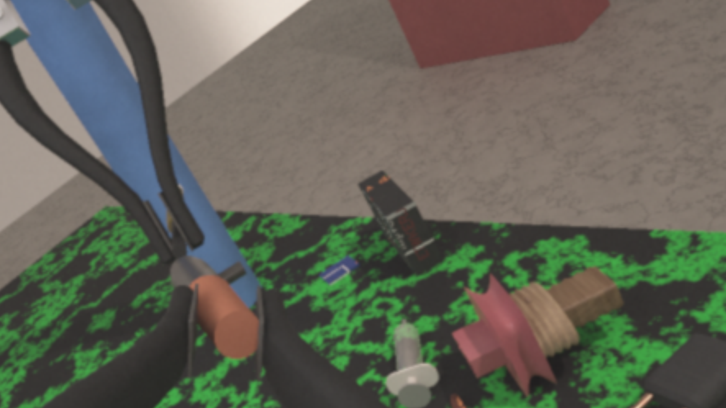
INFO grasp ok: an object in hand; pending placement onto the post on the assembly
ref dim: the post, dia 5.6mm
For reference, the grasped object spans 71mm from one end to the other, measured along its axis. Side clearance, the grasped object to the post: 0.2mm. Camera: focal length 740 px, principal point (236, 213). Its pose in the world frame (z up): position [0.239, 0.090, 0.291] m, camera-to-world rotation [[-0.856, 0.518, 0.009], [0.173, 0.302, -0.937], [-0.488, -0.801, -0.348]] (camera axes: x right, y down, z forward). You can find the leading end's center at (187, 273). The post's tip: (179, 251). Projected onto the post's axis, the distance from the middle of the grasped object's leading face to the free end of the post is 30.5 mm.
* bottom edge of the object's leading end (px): (187, 290)
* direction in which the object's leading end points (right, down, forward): [-0.23, -0.13, 0.96]
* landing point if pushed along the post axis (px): (185, 252)

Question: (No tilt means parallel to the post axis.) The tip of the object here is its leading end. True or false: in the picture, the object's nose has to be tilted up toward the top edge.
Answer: True

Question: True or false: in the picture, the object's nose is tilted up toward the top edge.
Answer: False

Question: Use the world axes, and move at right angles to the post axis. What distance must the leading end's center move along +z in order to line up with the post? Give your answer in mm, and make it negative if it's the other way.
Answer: +1

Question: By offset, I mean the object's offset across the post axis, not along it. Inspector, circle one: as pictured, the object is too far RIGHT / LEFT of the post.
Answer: Right

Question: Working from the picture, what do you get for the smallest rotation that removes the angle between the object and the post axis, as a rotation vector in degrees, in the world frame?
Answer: [2, 1, -8]

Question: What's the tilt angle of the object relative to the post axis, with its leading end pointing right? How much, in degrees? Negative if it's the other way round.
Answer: -8

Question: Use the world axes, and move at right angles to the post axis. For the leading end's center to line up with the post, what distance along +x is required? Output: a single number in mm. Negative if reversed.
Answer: +2

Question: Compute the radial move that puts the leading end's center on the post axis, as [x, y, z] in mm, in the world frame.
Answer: [1.6, -0.2, 1.1]

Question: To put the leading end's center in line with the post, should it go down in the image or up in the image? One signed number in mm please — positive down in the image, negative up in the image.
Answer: 0
